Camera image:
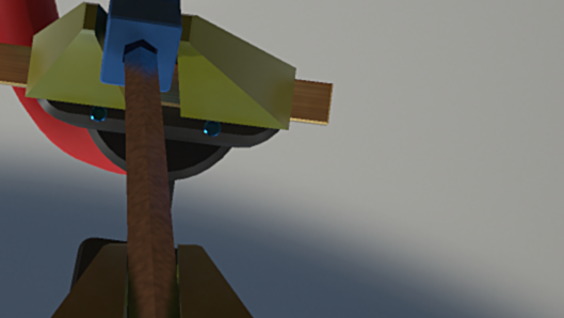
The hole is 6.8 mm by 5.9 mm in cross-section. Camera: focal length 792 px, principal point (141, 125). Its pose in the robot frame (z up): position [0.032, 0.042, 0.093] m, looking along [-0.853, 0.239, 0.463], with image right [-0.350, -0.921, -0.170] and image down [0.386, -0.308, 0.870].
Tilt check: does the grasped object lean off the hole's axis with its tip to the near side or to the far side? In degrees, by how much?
1° to the far side
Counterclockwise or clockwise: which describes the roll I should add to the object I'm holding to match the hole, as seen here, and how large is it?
Clockwise, 9°.
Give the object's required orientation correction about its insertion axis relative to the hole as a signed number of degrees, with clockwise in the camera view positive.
9°
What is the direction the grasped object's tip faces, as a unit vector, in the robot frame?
[-0.92, 0.39, -0.08]
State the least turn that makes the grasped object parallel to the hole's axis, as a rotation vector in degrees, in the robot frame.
[-1, -2, 2]
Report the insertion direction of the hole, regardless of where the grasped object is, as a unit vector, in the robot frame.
[-0.93, 0.35, -0.11]
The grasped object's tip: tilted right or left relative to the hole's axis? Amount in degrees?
2° left
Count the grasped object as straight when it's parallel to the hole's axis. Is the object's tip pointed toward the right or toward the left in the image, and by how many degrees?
Toward the left, 2°
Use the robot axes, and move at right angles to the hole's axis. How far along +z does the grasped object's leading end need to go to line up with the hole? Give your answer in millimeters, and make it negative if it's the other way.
0.1
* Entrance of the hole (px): (140, 55)
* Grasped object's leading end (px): (140, 62)
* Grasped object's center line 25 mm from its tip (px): (144, 142)
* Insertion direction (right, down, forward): [0.02, -0.56, 0.83]
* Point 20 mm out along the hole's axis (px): (137, 118)
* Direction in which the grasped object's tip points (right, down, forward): [-0.03, -0.54, 0.84]
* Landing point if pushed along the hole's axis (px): (140, 55)
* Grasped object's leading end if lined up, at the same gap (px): (139, 62)
